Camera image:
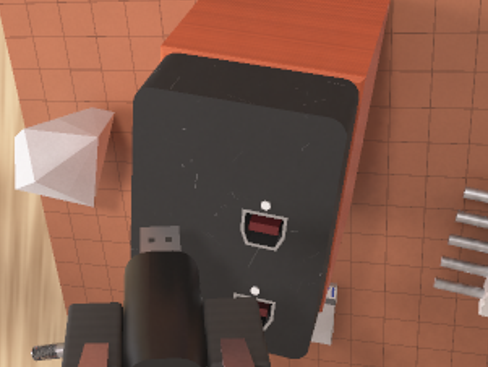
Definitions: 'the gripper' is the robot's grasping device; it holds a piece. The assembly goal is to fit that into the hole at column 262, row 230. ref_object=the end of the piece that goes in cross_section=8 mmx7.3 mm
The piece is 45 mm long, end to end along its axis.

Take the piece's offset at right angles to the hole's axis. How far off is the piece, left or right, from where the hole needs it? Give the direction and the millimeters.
19 mm left

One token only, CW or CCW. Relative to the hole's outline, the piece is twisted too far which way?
CCW

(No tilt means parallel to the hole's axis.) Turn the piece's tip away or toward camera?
toward

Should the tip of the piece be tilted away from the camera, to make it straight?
No

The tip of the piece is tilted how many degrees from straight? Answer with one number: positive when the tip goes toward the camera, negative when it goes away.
-11°

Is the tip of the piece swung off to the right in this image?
No.

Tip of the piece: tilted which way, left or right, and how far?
16° to the left

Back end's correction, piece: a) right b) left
b
